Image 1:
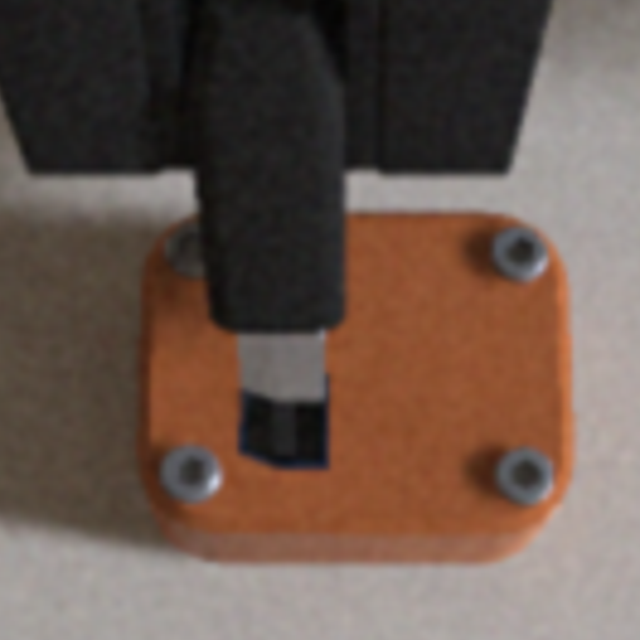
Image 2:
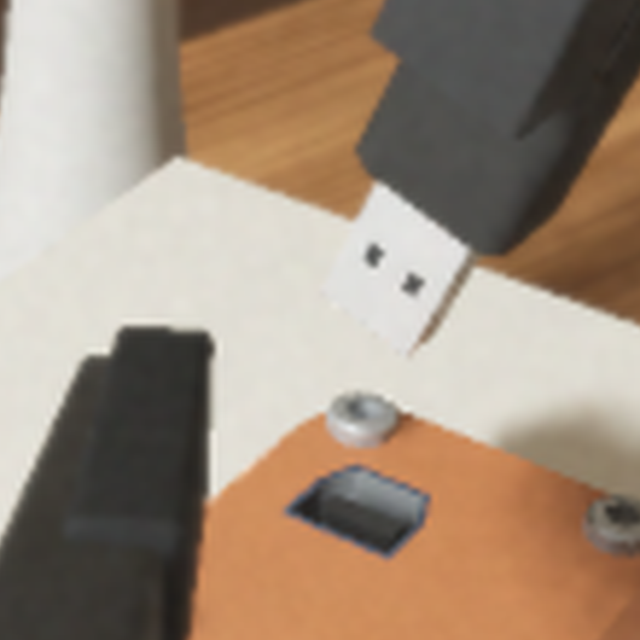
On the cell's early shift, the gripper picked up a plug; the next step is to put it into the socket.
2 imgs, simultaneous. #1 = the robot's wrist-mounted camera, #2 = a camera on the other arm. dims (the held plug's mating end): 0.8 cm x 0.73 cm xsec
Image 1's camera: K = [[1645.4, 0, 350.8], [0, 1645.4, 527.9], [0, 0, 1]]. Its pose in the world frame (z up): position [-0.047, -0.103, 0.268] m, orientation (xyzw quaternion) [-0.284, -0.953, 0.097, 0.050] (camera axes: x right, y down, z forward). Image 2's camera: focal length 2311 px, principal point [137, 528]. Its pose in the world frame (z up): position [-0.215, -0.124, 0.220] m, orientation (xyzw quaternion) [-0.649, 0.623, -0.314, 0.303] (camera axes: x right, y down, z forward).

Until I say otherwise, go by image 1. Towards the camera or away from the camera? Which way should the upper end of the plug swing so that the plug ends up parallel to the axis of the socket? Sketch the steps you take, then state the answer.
Bottom at [284, 363]
30 mm back along its center line: [269, 114]
If it were straight, that would be at [283, 230]
The difference has a component of 126.4 px away from the camera
At about 13.01 px/mm, that's 126.4 / 13.01 = 9.7 mm
Its upper end leans asin(9.7 / 30) = 19° that way, so its bottom points towards the camera
So: Towards
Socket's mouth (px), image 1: [284, 421]
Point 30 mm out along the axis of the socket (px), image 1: [284, 319]
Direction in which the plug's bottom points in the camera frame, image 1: [0.00, 0.52, 0.86]
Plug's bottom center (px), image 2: [387, 306]
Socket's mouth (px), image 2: [364, 507]
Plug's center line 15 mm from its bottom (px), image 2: [472, 152]
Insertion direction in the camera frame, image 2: [-0.03, 0.79, 0.62]
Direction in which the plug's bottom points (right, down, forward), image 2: [-0.31, 0.64, 0.70]
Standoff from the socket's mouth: 18.5 mm
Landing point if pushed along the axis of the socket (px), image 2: [364, 507]
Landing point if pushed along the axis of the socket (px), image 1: [284, 421]
